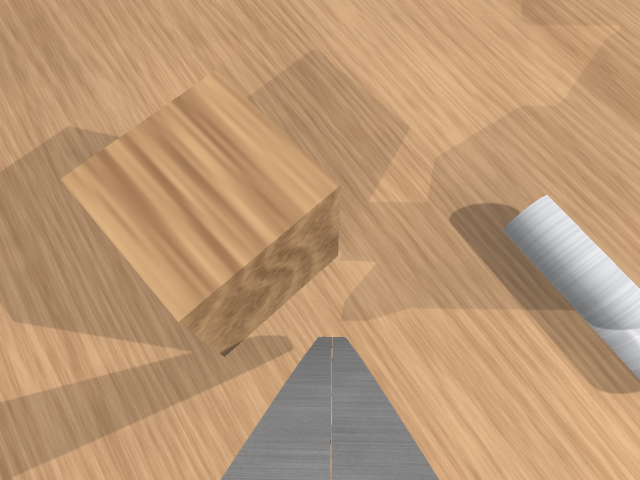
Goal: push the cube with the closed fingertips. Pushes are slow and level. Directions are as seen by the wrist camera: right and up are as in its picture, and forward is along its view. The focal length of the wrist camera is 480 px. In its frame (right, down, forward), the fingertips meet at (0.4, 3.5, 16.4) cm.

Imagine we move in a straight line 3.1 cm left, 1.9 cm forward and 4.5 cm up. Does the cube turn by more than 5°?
Yes

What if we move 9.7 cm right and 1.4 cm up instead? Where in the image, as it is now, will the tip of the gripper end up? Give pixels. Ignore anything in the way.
(615, 302)

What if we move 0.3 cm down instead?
(332, 352)
